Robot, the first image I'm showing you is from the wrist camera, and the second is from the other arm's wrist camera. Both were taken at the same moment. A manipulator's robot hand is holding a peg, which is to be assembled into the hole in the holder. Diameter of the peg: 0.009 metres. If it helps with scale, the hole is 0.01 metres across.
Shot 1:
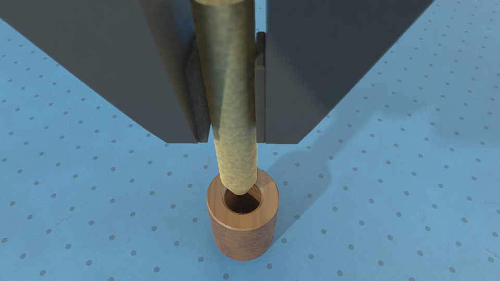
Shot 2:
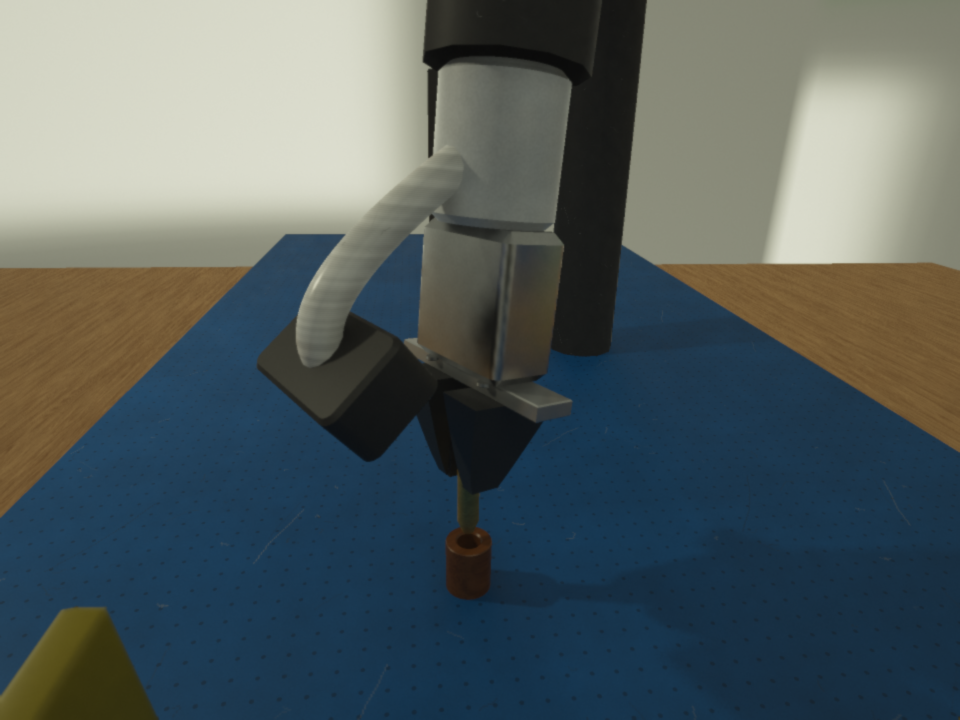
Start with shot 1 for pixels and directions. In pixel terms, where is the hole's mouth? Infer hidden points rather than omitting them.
(242, 195)
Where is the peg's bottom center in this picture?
(240, 186)
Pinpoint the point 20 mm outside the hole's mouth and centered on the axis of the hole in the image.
(242, 150)
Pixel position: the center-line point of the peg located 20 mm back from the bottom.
(235, 137)
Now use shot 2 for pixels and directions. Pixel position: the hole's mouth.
(468, 540)
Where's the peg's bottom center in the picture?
(468, 530)
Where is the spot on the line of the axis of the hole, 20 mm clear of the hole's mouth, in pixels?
(469, 500)
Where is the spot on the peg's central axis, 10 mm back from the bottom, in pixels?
(468, 510)
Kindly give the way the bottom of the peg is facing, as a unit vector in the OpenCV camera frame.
[-0.01, 0.94, 0.35]
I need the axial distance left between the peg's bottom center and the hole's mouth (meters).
0.0044
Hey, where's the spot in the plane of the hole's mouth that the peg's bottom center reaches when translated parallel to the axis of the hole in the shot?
(467, 539)
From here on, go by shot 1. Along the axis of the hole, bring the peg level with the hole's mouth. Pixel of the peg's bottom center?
(240, 195)
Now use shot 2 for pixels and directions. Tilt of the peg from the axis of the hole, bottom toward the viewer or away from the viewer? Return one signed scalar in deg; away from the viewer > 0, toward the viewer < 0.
-2
